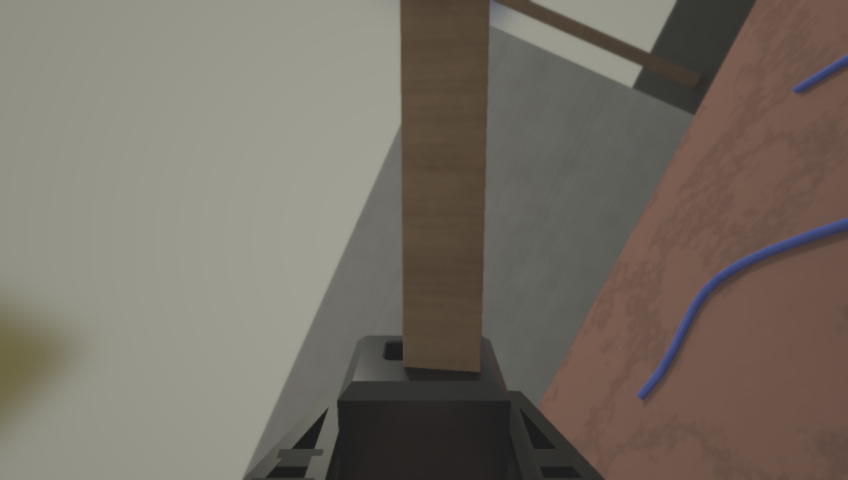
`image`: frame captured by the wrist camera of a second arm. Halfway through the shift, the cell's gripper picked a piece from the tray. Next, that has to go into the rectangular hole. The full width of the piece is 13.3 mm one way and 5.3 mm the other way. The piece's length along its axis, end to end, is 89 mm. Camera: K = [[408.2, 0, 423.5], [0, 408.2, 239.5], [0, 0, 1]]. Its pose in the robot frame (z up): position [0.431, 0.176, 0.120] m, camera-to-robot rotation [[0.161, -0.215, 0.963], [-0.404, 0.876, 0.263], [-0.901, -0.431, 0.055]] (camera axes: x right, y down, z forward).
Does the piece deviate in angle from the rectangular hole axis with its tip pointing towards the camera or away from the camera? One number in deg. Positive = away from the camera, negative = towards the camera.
-3

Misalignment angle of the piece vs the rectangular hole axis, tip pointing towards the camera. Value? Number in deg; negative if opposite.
3

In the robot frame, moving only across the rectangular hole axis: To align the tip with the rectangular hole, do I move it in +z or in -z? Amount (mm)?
3 mm +z

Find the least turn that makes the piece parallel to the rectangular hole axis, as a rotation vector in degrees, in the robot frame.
[1, -1, -3]

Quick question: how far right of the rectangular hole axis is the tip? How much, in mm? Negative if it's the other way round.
3

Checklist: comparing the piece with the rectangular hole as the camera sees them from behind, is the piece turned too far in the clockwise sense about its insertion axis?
Yes

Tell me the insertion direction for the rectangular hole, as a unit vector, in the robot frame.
[0.00, 0.91, -0.41]

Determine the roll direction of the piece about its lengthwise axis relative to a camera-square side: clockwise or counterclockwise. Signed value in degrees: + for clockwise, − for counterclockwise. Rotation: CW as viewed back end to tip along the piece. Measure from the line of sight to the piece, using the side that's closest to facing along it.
5

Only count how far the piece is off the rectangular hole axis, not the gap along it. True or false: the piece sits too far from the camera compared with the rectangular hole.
False
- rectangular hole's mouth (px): [426, 349]
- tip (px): [442, 362]
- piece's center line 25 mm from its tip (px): [443, 220]
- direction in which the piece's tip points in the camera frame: [0.00, 0.99, 0.16]
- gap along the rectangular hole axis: 0 mm
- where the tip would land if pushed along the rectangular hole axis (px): [442, 363]
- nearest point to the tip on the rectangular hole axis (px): [426, 348]
